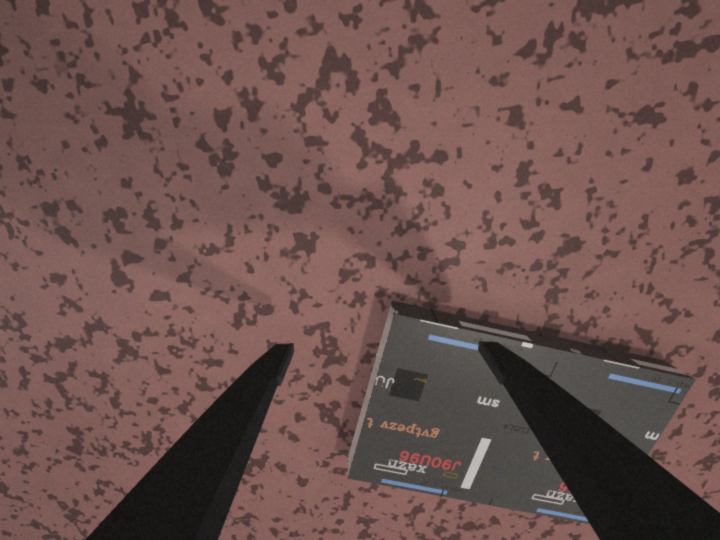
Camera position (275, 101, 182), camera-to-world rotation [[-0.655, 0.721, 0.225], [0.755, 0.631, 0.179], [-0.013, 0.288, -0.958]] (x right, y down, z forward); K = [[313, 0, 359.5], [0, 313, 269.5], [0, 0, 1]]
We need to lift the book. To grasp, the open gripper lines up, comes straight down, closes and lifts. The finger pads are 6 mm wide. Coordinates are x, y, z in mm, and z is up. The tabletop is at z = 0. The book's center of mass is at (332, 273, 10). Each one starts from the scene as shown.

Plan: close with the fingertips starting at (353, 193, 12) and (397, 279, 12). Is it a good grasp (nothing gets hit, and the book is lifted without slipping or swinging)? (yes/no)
no

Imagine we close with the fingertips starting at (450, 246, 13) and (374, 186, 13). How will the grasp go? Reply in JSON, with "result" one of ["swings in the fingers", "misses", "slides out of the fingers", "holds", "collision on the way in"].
{"result": "slides out of the fingers"}
